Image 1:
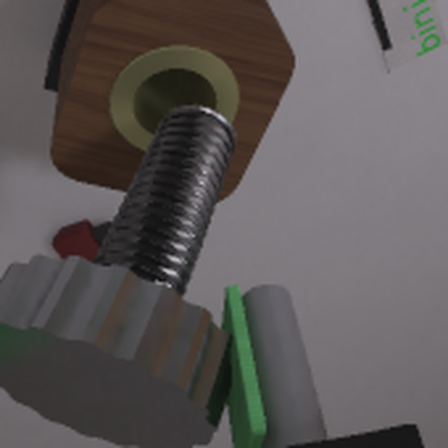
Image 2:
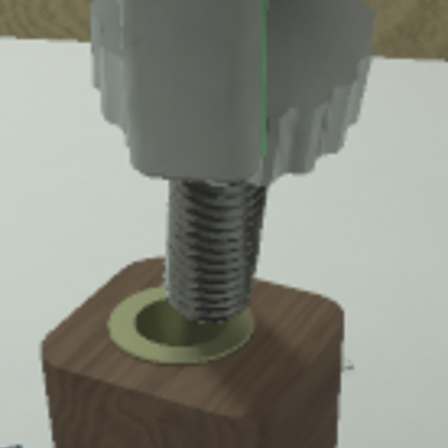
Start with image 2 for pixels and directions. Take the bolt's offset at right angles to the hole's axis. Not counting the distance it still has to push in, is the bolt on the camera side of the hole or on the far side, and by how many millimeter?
On the far side, 4.5 mm.
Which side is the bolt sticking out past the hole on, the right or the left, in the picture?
right
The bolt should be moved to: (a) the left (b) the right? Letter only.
a
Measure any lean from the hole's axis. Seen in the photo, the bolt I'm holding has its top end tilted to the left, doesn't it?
No
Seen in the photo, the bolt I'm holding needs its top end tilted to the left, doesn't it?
Yes
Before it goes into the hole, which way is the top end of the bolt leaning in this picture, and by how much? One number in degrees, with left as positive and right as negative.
-4.2°
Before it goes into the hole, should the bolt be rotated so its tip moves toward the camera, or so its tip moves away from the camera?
It should be rotated so its tip moves toward the camera.
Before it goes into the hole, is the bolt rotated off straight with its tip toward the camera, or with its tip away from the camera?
It's rotated with its tip away from the camera.
